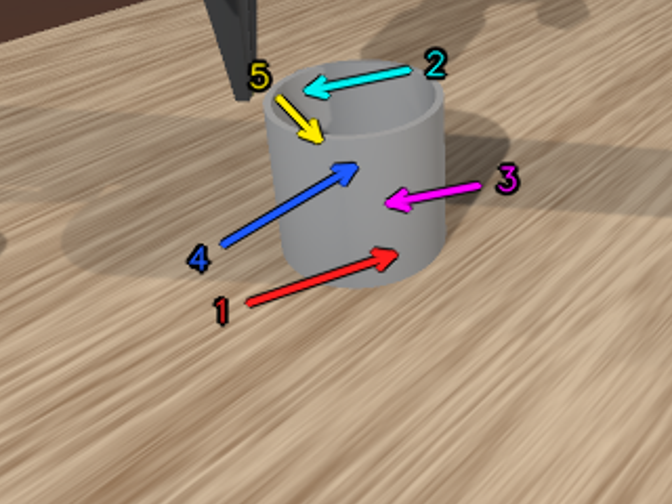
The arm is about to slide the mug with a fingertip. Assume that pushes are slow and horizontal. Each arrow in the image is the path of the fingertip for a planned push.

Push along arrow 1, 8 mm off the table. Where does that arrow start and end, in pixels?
From (249, 302) to (393, 254)

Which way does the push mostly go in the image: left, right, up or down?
right

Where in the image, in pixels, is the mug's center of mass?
(355, 175)

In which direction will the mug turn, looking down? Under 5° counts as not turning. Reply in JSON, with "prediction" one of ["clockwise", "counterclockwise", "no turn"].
{"prediction": "counterclockwise"}
